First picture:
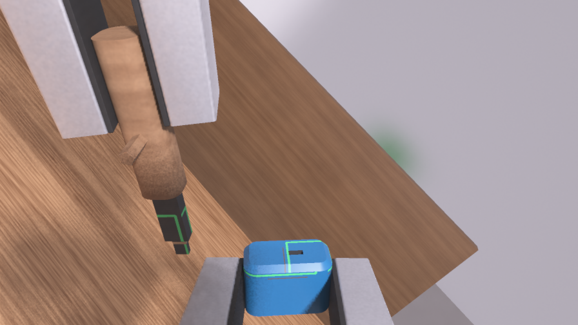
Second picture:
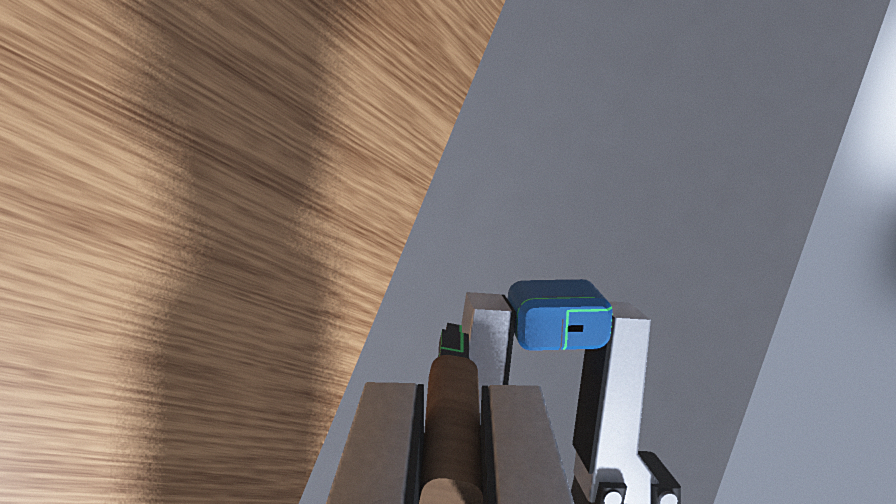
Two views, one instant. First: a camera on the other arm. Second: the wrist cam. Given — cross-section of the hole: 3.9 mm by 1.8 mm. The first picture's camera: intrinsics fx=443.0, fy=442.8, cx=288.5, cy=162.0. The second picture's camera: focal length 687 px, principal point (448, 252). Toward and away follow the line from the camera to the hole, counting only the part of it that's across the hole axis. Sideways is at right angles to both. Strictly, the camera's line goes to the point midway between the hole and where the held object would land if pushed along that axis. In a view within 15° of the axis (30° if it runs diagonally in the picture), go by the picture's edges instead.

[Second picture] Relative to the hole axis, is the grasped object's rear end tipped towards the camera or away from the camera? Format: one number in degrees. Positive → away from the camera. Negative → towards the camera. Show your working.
Tip at (454, 326)
50 mm back along its center line: (451, 467)
If it were straight, that would be at (483, 440)
The difference has a component of 13.7 px away from the camera
At about 5.18 px/mm, that's 13.7 / 5.18 = 2.6 mm
Its rear end leans asin(2.6 / 50) = 3° that way, so its tip points towards the camera
Answer: 3
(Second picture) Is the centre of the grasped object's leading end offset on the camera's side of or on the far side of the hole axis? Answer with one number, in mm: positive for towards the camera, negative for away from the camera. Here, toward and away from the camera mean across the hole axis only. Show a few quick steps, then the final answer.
The second picture: tip at (454, 326), hole at (575, 328)
The first picture: tip at (183, 252), hole at (295, 252)
Let g be the gap along the axis, d the offset away from the second picture's camera, and s the offset to the right in the second picture
s ≈ -26.1 mm
In the second picture it looks -16.2 mm out along the axis: 0.46 g + 0.88 d + 0.15 s = -16.2
In the first picture it looks -0.9 mm out along the axis: 0.79 g - 0.51 d + 0.33 s = -0.9
Solving: g = 0.6 mm, d = -14.3 mm
Answer: 14.3
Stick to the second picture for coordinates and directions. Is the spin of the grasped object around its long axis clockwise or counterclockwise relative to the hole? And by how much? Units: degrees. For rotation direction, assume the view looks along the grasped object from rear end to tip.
Clockwise, 11°
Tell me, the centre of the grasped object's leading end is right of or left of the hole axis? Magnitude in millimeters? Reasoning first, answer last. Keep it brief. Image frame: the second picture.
Tip at (454, 326), hole at (575, 328)
Gap along the axis ≈ 0.4 mm
Pushed straight in, it lands at (453, 325)
Its miss has a component of 108.5 px left
Scale that way ≈ 4.16 px/mm
Offset = 108.5 / 4.16 = 26.1 mm
Answer: Left, 26.1 mm
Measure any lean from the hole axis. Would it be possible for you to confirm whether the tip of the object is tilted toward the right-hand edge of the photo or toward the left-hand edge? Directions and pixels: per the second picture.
It is tilted toward the right-hand edge.
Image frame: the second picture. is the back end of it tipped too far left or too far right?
left
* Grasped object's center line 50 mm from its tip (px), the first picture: (131, 73)
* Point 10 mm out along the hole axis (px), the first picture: (296, 221)
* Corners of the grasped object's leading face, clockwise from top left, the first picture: (177, 250), (190, 250), (189, 254), (176, 254)
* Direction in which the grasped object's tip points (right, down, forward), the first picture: [0.08, 0.84, 0.54]
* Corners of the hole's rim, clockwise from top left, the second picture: (567, 325), (583, 324), (583, 331), (567, 332)
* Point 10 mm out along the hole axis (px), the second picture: (587, 345)
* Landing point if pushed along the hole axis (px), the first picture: (183, 253)
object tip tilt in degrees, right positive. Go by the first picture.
6
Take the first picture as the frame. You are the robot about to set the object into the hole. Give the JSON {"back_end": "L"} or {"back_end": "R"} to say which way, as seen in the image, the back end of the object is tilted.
{"back_end": "L"}
